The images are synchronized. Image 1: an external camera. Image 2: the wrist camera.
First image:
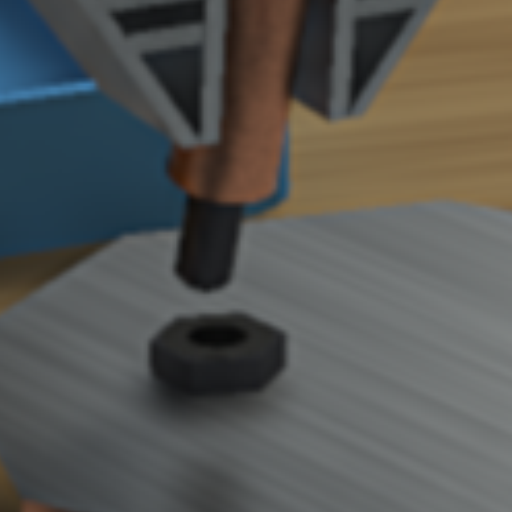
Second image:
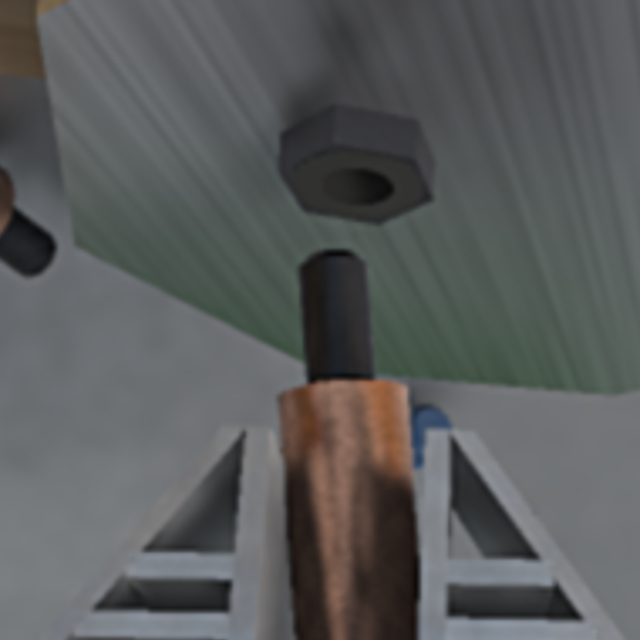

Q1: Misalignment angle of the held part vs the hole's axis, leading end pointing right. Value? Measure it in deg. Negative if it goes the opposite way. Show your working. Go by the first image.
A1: Leading end at (201, 281)
20 mm back along its center line: (236, 86)
If it were straight, that would be at (197, 73)
The difference has a component of 38.3 px right
At about 11.23 px/mm, that's 38.3 / 11.23 = 3.4 mm
Its back end leans asin(3.4 / 20) = 10° that way, so its leading end points left
Answer: -10
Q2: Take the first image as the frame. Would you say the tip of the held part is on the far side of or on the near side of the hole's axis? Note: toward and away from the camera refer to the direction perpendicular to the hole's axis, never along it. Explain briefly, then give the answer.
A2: The first image: leading end at (201, 281), hole at (217, 336)
The second image: leading end at (331, 256), hole at (357, 186)
Let g be the gap along the axis, d the offset away from the first image's camera, and s the offset to the right in the first image
s ≈ -1.4 mm
In the first image it looks 5.0 mm out along the axis: 0.92 g + 0.38 d = 5.0
In the second image it looks 5.4 mm out along the axis: 0.87 g - 0.46 d + 0.17 s = 5.4
Solving: g = 5.9 mm, d = -1.1 mm
Answer: near side
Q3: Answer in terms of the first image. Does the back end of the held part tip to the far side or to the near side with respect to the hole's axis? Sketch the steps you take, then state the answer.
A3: If it were straight, the held part would be seen about 68° from end-on
It's seen about 62° from end-on
Its back end leans 68 - 62 = 6° to the near side, so its leading end points to the far side
Answer: near side
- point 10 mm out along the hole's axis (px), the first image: (216, 235)
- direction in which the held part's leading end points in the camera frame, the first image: [-0.16, 0.84, 0.51]
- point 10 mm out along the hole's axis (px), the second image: (352, 302)
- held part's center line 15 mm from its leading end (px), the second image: (346, 444)
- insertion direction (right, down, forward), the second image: [0.02, -0.97, 0.26]
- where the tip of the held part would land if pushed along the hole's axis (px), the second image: (335, 189)
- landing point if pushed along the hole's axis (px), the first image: (202, 341)
